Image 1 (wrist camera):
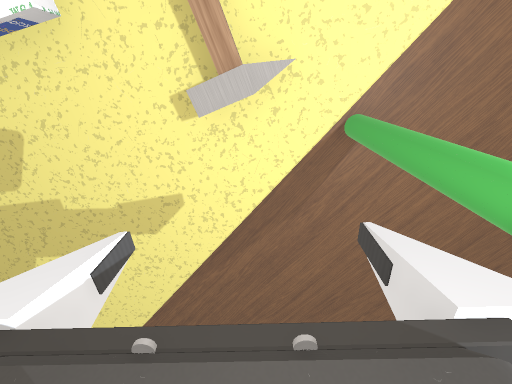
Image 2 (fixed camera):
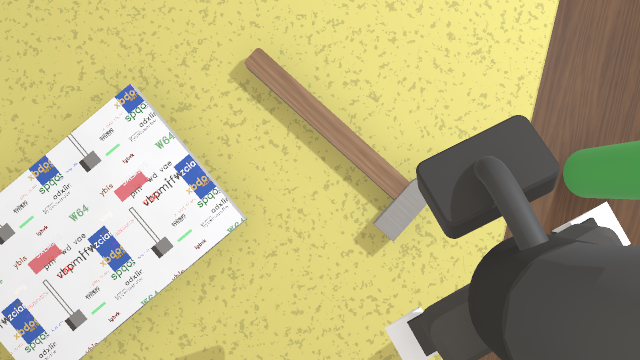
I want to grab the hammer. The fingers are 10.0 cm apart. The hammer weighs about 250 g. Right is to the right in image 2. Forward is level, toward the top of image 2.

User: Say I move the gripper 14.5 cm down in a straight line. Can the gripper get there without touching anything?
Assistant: No
